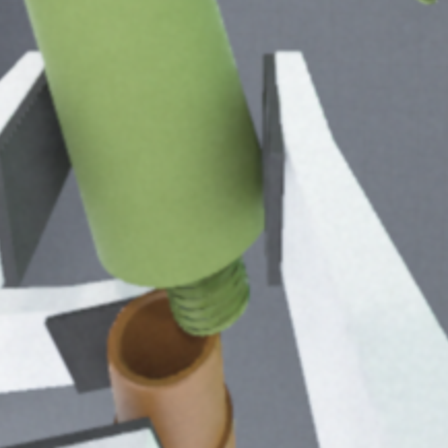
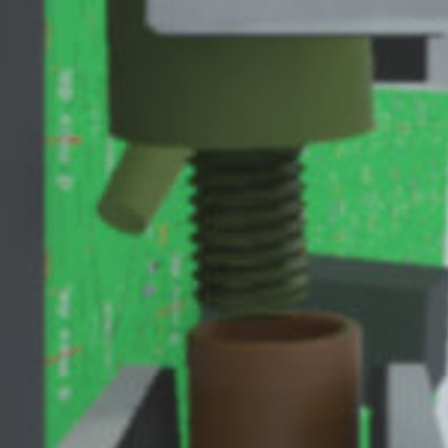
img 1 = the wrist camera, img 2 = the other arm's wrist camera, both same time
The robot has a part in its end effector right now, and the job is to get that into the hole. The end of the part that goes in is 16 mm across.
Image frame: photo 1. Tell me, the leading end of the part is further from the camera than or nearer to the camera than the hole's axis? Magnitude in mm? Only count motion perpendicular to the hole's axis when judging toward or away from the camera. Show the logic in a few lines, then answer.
Photo 1: tip at (212, 299), hole at (164, 331)
Photo 2: tip at (251, 294), hole at (274, 327)
Let g be the gap along the axis, d the offset away from photo 1's camera, and s the offset to the right in photo 1
s ≈ 9.9 mm
In photo 1 it looks 3.2 mm out along the axis: 0.64 g + 0.77 d - 0.04 s = 3.2
In photo 2 it looks 4.4 mm out along the axis: 0.98 g - 0.01 d + 0.21 s = 4.4
Solving: g = 2.4 mm, d = 2.7 mm
So: 2.7 mm further

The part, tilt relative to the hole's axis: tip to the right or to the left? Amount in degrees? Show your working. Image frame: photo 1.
Tip at (212, 299)
50 mm back along its center line: (148, 83)
If it were straight, that would be at (196, 77)
The difference has a component of 48.4 px to the left
At about 5.87 px/mm, that's 48.4 / 5.87 = 8.2 mm
Its rear end leans asin(8.2 / 50) = 9° that way, so its tip points to the right
So: 9 degrees right

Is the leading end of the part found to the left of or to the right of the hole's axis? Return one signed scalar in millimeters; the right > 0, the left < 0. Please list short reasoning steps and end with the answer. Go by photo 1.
Tip at (212, 299), hole at (164, 331)
Gap along the axis ≈ 2.5 mm
Pushed straight in, it lands at (213, 309)
Its miss has a component of 51.3 px to the right
Scale that way ≈ 5.19 px/mm
Offset = 51.3 / 5.19 = 9.9 mm
So: 9.9

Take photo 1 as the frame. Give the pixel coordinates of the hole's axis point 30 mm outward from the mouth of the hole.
(150, 204)

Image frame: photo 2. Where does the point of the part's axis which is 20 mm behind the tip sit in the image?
(245, 148)

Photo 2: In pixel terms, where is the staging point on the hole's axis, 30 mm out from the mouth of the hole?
(272, 84)

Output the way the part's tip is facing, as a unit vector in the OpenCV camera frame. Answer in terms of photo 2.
[0.00, 0.97, 0.23]

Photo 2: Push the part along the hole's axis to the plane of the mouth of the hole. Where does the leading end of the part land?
(251, 312)
